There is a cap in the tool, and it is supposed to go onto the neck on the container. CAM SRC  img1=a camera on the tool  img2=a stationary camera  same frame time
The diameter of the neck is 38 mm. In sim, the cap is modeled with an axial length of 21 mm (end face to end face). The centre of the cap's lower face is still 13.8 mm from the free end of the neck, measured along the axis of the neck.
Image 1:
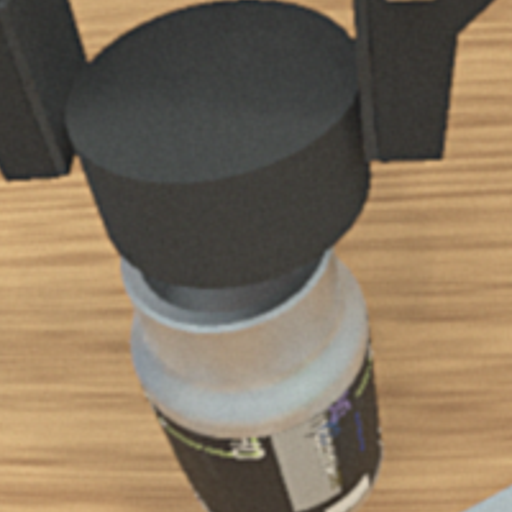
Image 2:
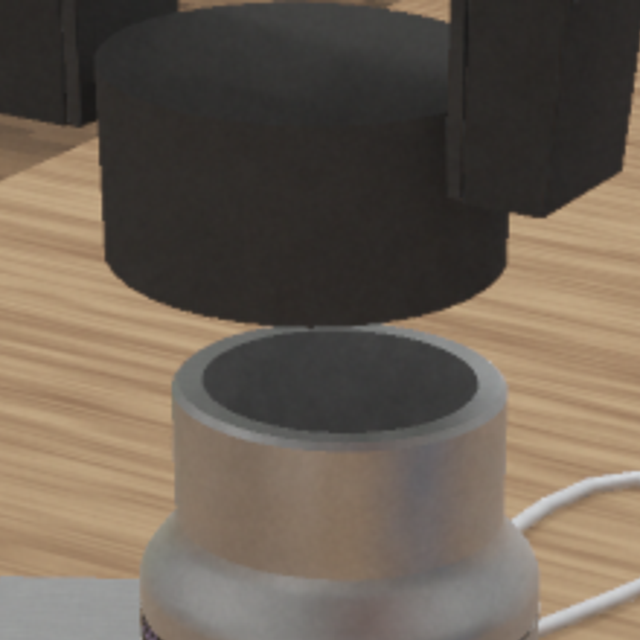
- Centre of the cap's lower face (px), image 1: (235, 184)
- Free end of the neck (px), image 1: (224, 241)
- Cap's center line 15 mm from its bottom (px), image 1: (218, 112)
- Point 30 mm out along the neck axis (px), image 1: (189, 108)
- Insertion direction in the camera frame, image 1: [0.02, 0.66, 0.75]
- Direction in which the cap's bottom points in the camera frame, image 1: [0.03, 0.67, 0.74]
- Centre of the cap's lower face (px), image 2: (307, 253)
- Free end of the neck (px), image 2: (340, 379)
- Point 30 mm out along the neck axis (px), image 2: (340, 115)
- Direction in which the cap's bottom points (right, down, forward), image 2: [-0.05, 0.84, 0.54]
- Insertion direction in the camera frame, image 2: [-0.05, 0.85, 0.52]
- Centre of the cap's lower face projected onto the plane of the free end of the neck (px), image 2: (308, 371)
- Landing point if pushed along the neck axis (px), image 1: (248, 242)
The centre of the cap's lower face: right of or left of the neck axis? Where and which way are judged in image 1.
Right
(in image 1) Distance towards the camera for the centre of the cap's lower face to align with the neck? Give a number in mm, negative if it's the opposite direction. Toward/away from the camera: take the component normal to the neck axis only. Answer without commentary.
-1.5
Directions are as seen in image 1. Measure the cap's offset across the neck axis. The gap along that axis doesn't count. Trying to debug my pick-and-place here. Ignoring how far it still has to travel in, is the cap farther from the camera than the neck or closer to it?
Closer
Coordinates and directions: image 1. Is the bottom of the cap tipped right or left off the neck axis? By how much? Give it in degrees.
0 degrees
